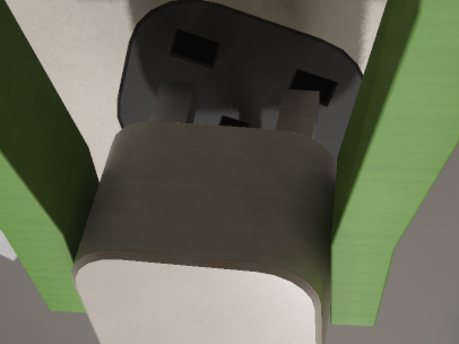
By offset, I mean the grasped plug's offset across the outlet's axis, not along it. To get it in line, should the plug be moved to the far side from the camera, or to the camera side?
To the camera side, 2.3 mm.
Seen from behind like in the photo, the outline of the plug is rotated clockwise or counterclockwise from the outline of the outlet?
counterclockwise
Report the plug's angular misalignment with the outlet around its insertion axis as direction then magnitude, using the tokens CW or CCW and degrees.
CCW 20
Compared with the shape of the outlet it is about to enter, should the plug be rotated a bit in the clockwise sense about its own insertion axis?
Yes
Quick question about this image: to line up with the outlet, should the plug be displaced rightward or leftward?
It should be displaced leftward.
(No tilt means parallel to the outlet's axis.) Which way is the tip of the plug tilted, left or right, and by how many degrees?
Right, 3 degrees
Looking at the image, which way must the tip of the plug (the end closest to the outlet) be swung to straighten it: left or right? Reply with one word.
left
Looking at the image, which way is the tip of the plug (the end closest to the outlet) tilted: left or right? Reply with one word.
right
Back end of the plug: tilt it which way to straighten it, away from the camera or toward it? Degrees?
Toward the camera, 6°
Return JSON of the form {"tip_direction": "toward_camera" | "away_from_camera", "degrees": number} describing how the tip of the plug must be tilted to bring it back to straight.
{"tip_direction": "away_from_camera", "degrees": 6}
